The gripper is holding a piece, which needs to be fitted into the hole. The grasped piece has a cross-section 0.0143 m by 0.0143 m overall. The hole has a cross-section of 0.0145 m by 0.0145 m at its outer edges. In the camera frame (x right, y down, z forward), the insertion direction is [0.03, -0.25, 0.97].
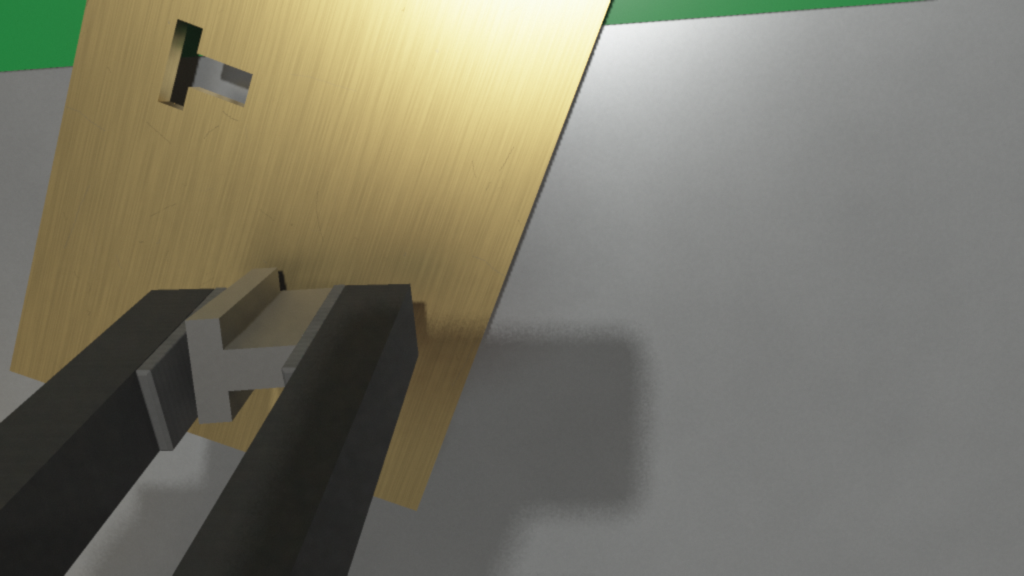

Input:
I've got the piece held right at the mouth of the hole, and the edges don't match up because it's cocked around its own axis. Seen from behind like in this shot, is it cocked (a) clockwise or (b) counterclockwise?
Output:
b
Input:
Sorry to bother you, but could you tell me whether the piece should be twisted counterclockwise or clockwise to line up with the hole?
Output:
Clockwise
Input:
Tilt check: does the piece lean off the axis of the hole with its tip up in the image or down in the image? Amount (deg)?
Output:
0.0°
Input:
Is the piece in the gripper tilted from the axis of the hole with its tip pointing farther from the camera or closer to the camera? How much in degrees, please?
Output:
7.9° farther
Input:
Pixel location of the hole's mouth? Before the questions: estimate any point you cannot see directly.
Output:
[208, 75]
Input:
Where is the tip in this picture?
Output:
[297, 305]
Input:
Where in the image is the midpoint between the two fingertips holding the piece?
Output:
[287, 320]
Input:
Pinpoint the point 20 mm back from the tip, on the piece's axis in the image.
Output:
[274, 334]
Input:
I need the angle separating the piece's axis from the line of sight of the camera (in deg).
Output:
16.4
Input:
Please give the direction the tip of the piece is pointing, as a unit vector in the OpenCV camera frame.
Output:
[-0.10, -0.20, 0.97]
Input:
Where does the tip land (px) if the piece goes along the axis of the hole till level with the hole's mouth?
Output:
[303, 300]
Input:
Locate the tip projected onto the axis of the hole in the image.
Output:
[199, 75]
